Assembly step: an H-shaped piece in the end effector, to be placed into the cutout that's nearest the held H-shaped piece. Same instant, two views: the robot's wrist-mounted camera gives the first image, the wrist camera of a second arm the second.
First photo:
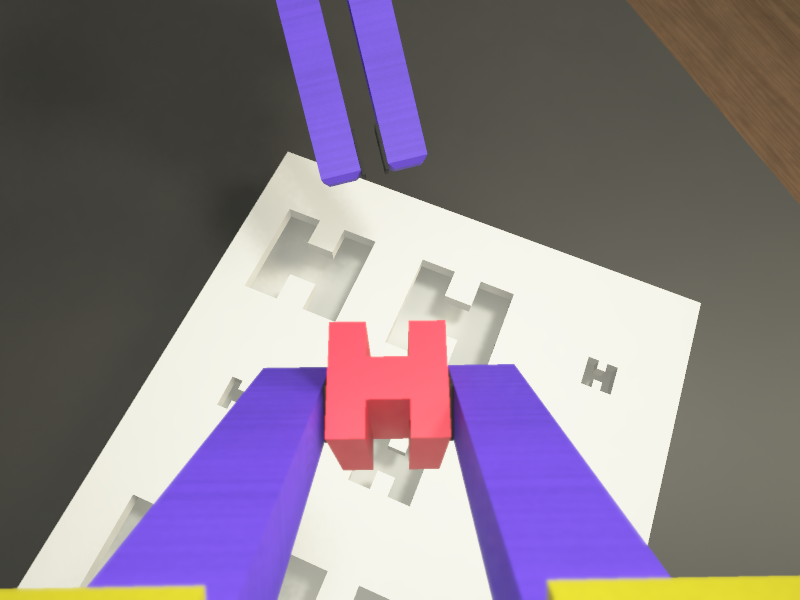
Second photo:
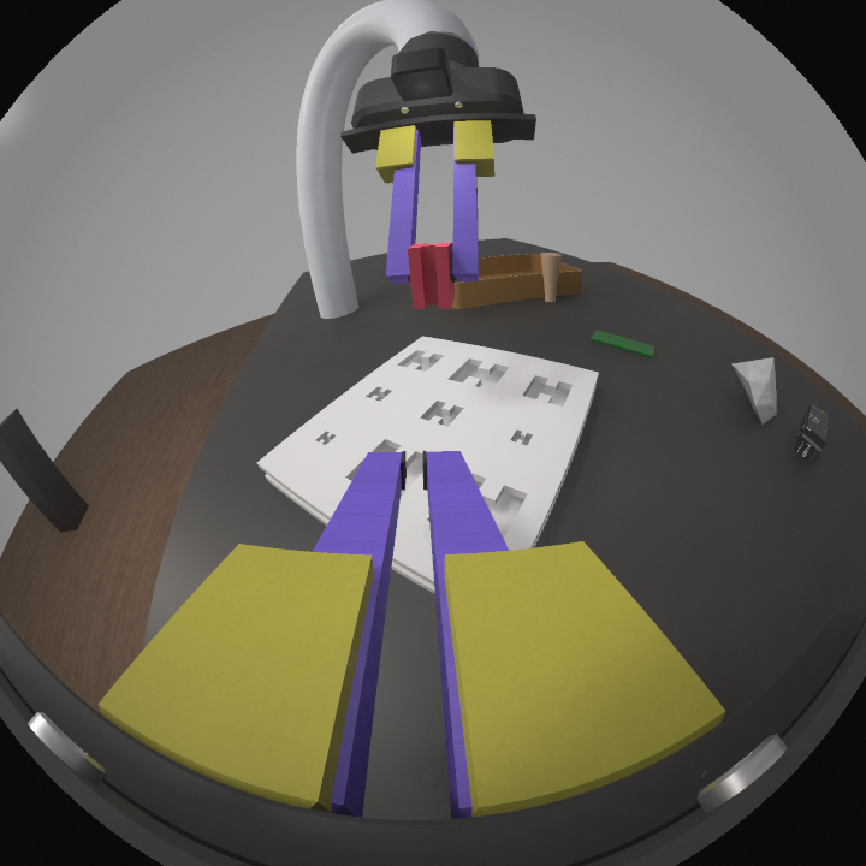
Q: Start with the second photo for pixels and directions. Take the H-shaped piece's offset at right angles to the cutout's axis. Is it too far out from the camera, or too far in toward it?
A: Too far out from the camera, 4.6 mm.

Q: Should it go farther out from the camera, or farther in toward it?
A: Farther in toward the camera, 4.6 mm.

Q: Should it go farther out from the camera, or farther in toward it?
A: Farther in toward the camera, 4.6 mm.

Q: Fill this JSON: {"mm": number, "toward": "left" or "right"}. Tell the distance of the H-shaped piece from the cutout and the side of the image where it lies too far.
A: {"mm": 3.4, "toward": "right"}

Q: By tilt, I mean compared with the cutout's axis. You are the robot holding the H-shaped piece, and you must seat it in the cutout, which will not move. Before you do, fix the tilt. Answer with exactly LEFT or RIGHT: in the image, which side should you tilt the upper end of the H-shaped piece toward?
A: LEFT
